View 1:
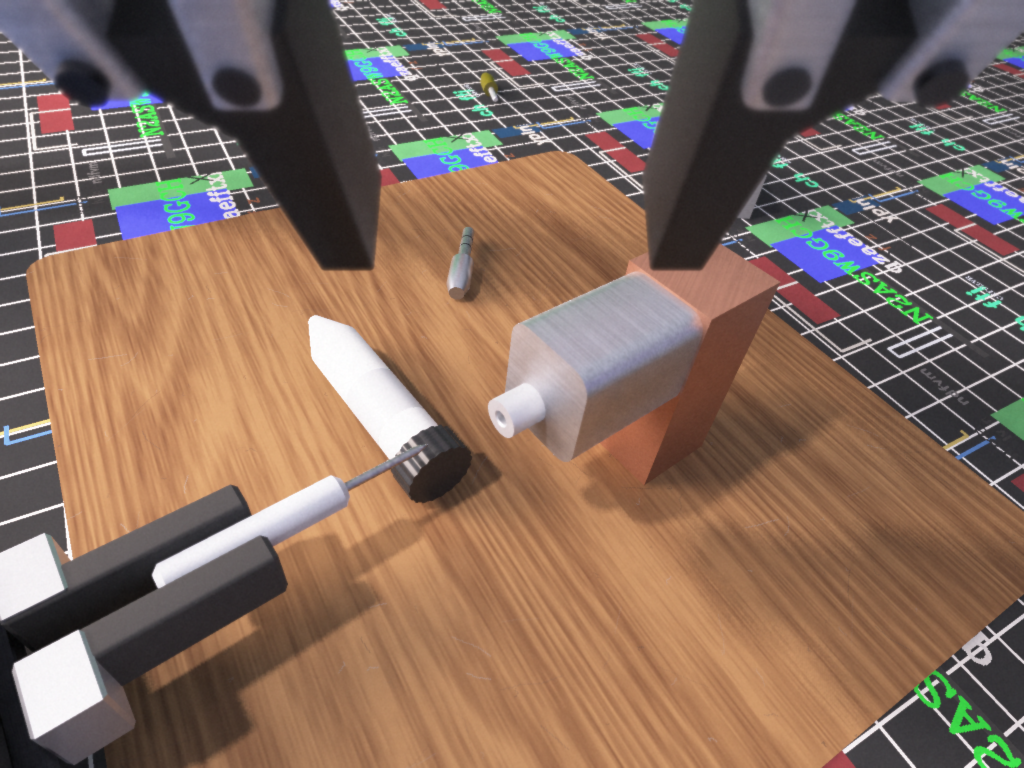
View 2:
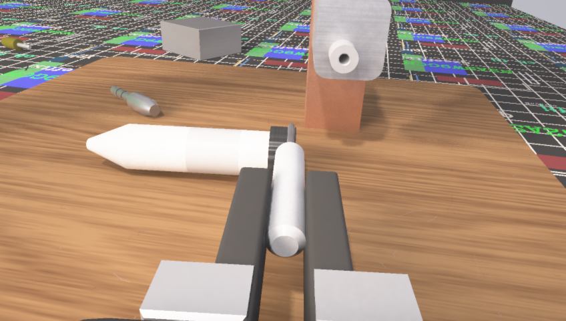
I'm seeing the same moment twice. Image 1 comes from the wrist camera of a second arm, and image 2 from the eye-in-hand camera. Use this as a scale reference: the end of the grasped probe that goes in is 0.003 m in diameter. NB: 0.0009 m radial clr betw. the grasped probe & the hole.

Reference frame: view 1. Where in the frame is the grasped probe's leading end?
[427, 444]

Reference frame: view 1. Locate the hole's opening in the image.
[500, 418]

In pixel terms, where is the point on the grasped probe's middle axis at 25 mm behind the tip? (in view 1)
[361, 479]

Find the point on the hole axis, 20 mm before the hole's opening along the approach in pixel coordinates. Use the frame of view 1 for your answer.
[444, 448]

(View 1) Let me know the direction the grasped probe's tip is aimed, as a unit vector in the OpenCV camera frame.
[0.78, -0.40, 0.48]

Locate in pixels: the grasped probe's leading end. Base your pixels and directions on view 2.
[291, 122]

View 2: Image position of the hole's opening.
[344, 59]

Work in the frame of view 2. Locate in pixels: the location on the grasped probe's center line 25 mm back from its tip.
[290, 146]

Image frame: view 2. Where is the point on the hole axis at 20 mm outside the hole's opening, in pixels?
[348, 71]

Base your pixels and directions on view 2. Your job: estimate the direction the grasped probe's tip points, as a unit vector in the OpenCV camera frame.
[0.04, -0.45, 0.89]

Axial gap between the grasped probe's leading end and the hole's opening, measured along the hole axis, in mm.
12 mm

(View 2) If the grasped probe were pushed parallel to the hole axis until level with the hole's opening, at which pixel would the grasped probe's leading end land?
[292, 113]

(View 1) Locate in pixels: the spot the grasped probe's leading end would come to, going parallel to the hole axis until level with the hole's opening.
[456, 429]

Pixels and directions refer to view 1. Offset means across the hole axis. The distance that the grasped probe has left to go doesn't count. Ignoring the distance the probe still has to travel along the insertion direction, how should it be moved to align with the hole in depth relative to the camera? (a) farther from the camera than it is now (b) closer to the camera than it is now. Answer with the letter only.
b

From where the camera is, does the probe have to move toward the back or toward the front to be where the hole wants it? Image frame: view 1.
front

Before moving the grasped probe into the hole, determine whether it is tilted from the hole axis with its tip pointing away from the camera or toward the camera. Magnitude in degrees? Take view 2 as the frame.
0°
